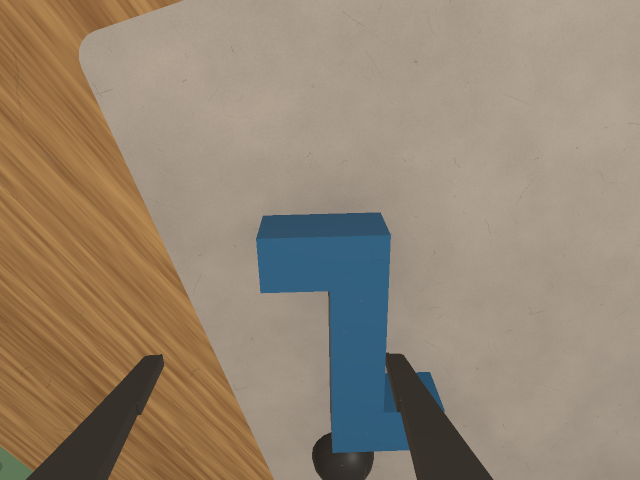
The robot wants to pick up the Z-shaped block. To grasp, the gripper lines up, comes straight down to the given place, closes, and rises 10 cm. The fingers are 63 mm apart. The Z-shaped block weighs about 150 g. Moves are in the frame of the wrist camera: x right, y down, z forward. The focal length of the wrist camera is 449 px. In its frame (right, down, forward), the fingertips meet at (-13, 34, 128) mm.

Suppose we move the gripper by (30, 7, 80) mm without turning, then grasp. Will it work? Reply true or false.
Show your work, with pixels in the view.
Open fingertips: (288, 328) and (424, 328)
Their height above the table: 39 mm
Way in: clear.
Between the pads: nothing. They close 8 mm short of it.
Answer: false

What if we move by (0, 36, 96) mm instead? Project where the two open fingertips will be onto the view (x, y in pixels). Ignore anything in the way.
(230, 380) and (357, 379)

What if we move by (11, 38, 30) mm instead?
(224, 445) and (403, 443)

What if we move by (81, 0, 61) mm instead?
(407, 320) and (555, 320)

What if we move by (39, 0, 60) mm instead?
(307, 321) and (457, 320)
